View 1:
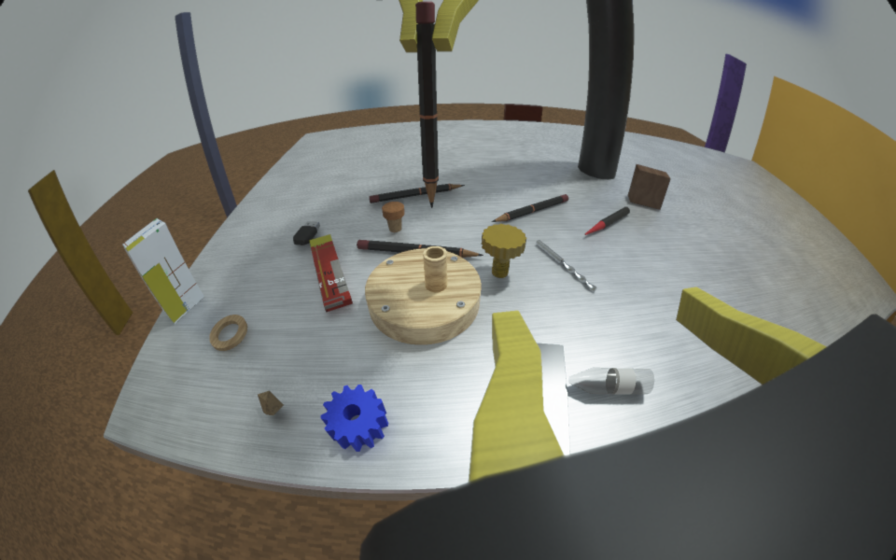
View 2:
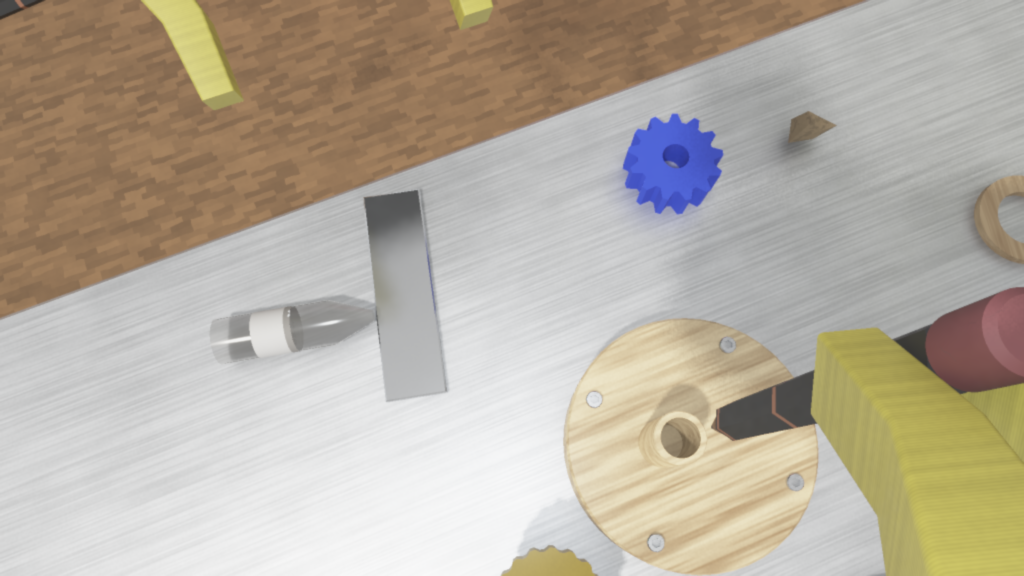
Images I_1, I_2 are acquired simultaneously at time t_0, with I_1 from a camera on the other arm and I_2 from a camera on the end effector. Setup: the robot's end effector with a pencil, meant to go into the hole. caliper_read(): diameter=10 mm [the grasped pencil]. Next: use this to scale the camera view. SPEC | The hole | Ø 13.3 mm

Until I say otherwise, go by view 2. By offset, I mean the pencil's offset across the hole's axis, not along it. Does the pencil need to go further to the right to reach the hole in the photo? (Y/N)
N
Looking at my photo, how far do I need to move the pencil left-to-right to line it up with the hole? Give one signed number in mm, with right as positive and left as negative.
-0.7 mm
